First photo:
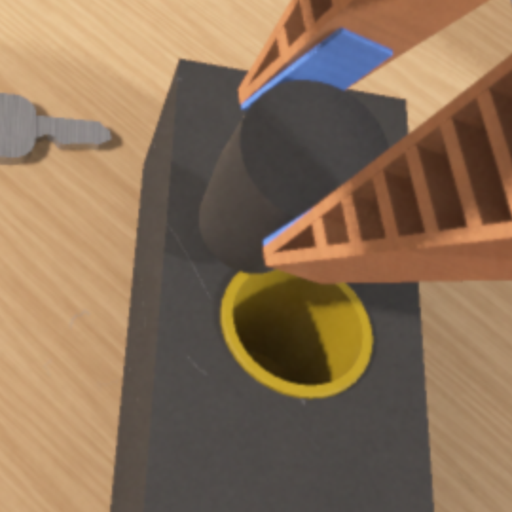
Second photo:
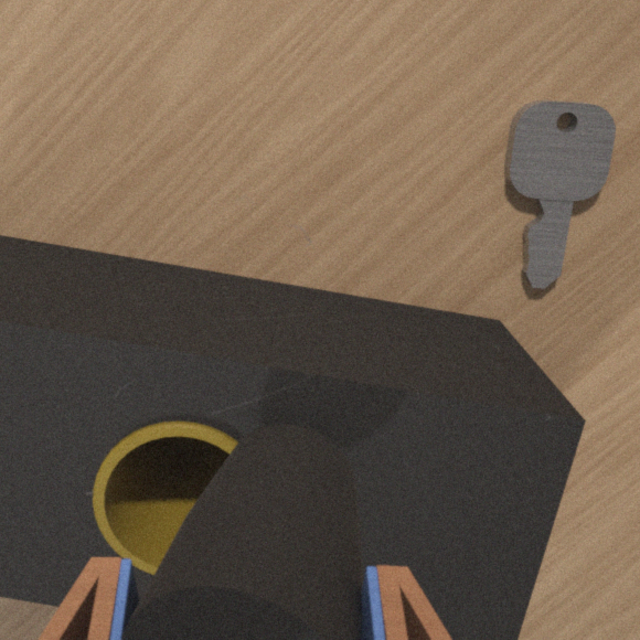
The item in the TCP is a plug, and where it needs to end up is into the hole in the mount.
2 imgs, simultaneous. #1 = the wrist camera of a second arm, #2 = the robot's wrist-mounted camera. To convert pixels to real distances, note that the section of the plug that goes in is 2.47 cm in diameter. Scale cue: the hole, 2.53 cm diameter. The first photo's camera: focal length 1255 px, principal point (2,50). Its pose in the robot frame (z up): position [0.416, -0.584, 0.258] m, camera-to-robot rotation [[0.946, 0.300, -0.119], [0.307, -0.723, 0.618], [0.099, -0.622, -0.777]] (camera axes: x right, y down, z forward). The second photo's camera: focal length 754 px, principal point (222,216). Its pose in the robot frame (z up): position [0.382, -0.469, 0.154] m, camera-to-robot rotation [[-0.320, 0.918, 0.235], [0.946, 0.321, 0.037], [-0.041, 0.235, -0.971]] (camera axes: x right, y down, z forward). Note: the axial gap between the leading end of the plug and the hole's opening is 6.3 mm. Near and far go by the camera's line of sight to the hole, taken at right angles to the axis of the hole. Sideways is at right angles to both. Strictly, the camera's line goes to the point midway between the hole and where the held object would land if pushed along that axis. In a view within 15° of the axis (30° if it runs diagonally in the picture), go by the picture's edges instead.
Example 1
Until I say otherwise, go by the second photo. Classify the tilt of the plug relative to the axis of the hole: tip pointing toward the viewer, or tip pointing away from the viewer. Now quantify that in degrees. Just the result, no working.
1.4 degrees toward
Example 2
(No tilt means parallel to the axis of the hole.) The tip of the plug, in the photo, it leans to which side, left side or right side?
right
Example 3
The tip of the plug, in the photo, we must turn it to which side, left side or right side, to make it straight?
left
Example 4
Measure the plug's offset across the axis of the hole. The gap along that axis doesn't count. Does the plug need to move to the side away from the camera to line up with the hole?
Yes
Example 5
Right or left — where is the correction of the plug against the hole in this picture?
Left
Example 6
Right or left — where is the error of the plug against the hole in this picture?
Right
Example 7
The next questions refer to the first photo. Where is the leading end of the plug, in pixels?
(249,224)
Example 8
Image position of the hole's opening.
(297,323)
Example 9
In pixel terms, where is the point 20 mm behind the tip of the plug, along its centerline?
(281,188)
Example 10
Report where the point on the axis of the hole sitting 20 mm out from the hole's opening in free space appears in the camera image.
(329,272)
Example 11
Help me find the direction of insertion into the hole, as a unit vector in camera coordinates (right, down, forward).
[-0.10, 0.62, 0.78]
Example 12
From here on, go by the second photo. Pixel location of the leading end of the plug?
(290,483)
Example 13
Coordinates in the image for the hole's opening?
(180,505)
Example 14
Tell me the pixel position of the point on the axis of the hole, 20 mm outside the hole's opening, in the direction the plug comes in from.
(166,592)
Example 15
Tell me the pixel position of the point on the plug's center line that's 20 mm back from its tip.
(265,573)
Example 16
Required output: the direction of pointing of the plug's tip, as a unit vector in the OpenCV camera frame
[0.25, -0.24, 0.94]
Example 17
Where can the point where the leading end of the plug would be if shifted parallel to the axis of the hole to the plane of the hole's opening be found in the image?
(288,460)
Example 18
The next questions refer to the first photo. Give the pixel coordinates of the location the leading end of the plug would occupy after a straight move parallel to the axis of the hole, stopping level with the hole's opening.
(241,240)
